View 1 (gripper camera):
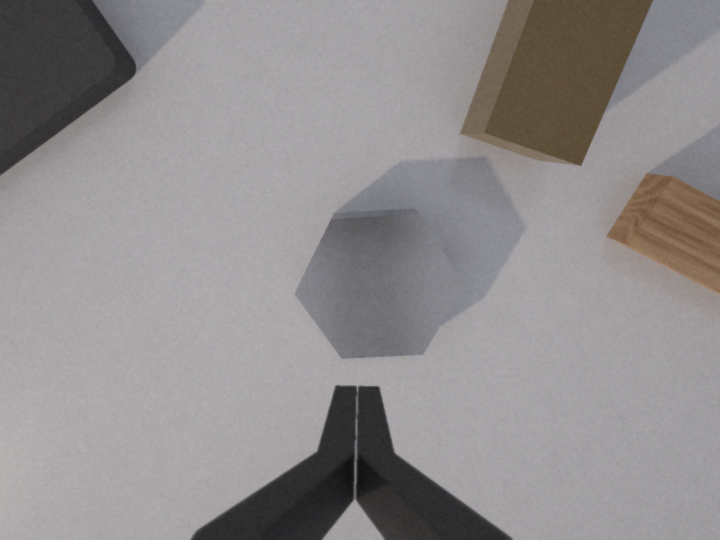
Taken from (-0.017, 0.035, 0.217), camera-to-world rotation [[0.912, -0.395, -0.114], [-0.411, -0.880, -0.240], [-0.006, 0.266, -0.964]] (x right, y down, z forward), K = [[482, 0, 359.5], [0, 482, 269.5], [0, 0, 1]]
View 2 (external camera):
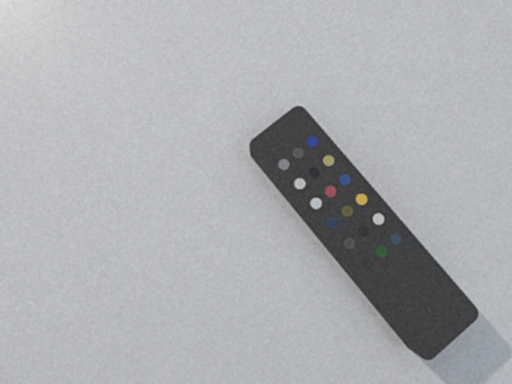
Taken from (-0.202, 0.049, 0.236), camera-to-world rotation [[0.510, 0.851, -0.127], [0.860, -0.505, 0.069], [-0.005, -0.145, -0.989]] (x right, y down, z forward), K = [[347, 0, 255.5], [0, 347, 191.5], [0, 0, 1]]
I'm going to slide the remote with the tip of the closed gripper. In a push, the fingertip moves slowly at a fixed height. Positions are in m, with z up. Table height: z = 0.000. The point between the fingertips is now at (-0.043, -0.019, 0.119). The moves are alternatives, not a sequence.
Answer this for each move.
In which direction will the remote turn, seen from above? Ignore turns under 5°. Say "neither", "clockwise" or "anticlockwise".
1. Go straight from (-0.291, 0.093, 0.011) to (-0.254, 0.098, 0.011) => neither
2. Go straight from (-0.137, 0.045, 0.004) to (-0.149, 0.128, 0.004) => anticlockwise
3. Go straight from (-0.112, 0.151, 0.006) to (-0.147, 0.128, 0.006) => clockwise
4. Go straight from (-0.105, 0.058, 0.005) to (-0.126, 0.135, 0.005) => anticlockwise
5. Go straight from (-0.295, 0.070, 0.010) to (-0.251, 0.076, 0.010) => neither
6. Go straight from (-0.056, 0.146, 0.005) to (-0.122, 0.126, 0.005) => neither
